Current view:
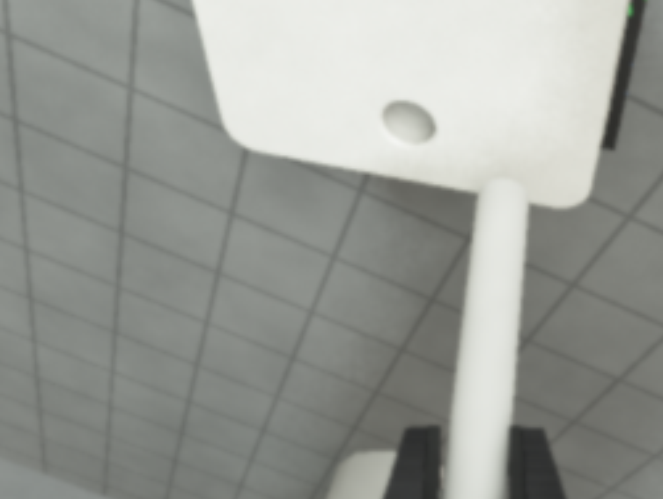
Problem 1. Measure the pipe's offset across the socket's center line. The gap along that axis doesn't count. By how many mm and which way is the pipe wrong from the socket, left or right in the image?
22 mm right
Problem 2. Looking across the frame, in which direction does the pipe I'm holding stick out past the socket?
To the right.
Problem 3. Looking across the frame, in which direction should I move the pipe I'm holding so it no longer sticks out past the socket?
To the left.
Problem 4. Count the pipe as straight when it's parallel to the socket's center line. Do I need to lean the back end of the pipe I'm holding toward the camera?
No.
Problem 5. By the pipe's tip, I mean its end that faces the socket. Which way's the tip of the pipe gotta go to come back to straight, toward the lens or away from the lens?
Toward
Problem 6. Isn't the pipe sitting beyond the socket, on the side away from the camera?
Yes
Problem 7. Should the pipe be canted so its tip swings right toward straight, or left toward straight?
Right
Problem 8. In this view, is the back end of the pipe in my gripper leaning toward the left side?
No
